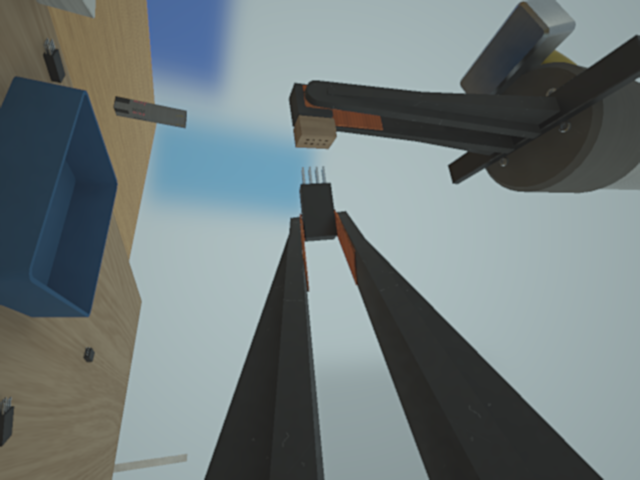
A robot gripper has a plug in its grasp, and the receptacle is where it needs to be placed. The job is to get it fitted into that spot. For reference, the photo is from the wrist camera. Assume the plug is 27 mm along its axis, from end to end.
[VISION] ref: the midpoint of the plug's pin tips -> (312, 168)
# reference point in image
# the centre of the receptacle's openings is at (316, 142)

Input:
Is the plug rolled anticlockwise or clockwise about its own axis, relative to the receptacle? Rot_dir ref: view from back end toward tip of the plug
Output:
anticlockwise

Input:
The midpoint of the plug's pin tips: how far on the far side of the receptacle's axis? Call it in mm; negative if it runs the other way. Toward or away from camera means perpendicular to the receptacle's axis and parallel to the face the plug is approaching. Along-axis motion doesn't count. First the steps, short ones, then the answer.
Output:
Tip at (312, 168), receptacle at (316, 142)
Gap along the axis ≈ 11.3 mm
Pushed straight in, it lands at (308, 141)
Its miss has a component of 1.8 px nearer to the camera
Scale that way ≈ 1.39 px/mm
Offset = 1.8 / 1.39 = 1.3 mm
Answer: -1.3

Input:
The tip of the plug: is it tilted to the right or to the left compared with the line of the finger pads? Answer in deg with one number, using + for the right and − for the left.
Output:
1
